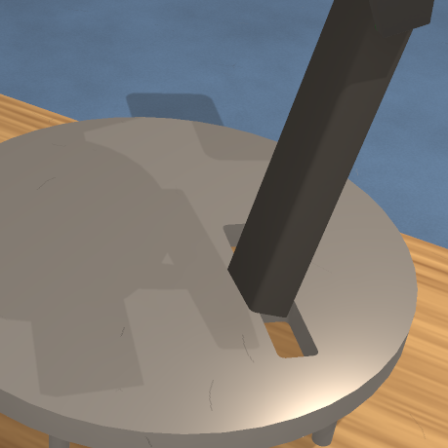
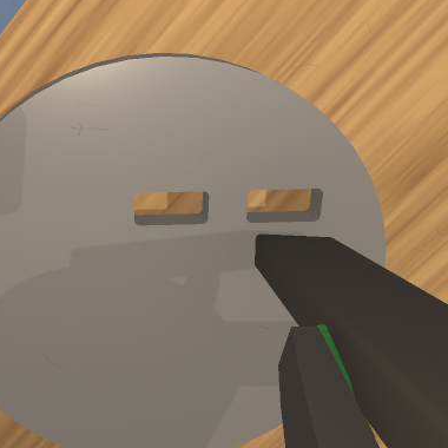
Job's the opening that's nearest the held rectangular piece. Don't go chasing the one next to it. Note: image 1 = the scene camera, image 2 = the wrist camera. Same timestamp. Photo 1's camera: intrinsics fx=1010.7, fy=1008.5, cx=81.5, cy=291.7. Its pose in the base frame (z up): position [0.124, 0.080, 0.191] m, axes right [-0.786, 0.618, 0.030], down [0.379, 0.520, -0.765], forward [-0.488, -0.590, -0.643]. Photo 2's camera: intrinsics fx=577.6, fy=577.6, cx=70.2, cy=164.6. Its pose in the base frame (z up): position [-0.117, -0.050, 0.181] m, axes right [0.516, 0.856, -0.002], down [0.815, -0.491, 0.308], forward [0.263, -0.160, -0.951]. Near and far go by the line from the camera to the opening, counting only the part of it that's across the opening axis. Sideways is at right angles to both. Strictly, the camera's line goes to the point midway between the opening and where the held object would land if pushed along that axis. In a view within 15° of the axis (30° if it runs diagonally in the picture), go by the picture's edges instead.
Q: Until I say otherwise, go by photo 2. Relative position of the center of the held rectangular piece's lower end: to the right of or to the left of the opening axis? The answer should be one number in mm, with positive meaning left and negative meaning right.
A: 6

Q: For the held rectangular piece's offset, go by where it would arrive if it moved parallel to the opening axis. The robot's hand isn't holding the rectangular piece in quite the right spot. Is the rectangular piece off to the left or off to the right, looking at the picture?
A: It's off to the left.

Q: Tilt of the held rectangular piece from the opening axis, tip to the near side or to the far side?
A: Far side

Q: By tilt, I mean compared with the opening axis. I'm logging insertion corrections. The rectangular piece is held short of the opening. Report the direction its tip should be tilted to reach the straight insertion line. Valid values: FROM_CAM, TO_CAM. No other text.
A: TO_CAM

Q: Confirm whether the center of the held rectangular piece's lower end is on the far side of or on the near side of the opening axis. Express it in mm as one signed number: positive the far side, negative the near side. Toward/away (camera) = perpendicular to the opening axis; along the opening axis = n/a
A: 7
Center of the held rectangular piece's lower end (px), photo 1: [256, 291]
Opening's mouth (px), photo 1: [286, 327]
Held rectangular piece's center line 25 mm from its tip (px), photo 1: [295, 198]
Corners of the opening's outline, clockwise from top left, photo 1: [254, 300], [292, 297], [320, 355], [279, 358]
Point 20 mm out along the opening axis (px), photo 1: [300, 263]
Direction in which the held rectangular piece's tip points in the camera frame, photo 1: [-0.27, 0.84, 0.46]
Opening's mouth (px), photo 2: [284, 205]
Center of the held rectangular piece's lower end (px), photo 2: [294, 253]
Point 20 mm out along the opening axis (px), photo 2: [312, 235]
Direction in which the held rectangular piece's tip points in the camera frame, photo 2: [0.16, -0.04, 0.99]
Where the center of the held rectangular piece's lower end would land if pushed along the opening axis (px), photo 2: [279, 234]
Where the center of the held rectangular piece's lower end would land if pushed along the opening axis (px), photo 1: [249, 328]
